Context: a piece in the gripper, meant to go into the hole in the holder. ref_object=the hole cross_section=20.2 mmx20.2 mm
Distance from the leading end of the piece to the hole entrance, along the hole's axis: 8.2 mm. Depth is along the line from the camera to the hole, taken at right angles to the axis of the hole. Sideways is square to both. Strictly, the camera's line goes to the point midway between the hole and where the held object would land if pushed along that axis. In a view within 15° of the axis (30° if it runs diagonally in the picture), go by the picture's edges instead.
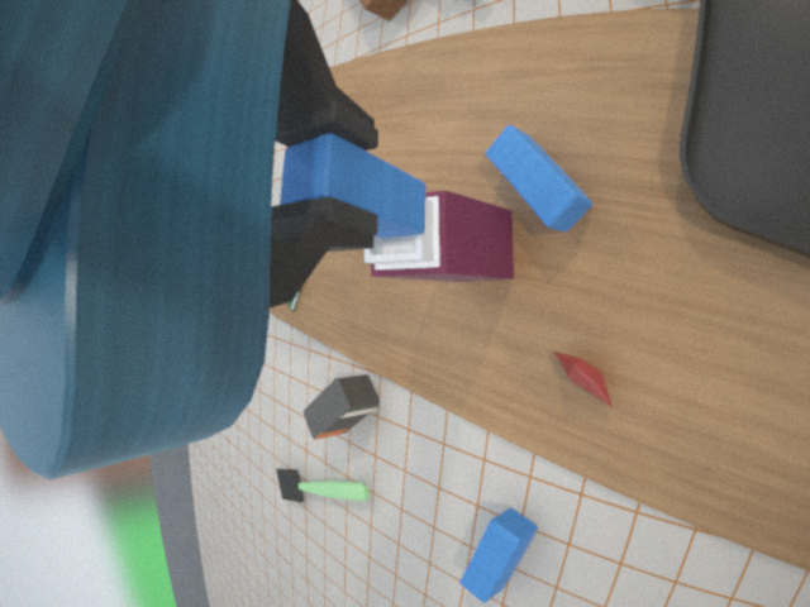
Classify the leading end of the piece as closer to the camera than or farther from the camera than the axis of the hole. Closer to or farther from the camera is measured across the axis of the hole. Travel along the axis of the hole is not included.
closer
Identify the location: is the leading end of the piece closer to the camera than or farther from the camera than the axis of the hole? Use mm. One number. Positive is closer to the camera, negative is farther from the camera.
+6
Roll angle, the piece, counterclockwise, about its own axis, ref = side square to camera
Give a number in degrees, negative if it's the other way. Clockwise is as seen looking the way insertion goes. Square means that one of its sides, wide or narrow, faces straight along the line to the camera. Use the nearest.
+26.3
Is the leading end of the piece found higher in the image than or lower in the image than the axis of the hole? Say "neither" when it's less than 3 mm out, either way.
higher
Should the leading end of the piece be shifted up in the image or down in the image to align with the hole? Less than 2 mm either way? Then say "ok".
down
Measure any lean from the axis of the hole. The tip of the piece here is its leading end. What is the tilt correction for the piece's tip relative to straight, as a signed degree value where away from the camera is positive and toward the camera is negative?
+9.5°
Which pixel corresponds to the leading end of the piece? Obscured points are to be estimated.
(404, 211)
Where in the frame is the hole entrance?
(392, 228)
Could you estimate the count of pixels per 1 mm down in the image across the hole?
2.5
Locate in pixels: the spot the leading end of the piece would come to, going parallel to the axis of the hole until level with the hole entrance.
(412, 215)
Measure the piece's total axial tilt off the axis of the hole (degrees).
9.5
